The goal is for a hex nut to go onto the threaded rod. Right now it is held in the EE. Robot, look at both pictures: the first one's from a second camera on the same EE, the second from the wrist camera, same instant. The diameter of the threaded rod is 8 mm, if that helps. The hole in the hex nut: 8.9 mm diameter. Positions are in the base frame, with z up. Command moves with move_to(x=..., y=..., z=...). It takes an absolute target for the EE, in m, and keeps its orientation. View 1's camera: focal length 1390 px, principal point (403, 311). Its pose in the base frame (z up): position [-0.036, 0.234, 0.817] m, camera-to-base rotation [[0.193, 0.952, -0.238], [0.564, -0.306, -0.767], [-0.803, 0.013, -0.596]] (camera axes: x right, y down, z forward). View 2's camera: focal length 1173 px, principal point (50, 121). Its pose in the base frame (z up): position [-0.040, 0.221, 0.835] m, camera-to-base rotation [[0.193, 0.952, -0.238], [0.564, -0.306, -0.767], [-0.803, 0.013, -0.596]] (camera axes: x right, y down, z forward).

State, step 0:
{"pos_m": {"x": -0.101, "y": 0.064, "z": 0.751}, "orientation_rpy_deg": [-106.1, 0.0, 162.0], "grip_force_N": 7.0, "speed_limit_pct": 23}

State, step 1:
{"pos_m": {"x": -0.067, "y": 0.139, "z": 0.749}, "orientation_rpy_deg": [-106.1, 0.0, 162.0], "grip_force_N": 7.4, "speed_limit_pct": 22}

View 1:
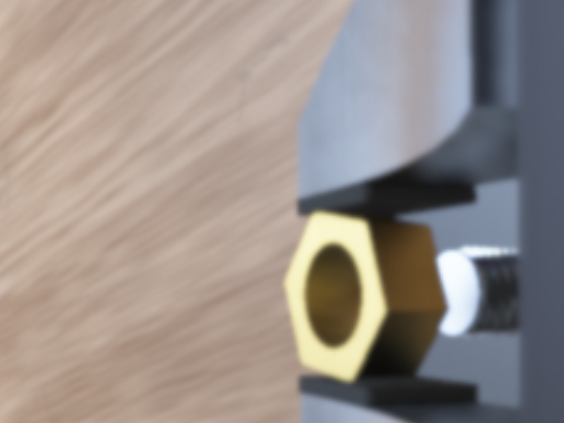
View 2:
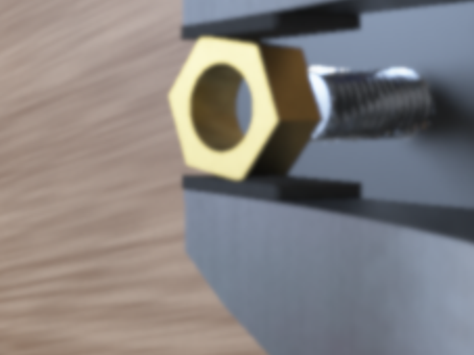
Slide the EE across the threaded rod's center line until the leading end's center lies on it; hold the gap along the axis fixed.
move_to(x=-0.068, y=0.137, z=0.749)
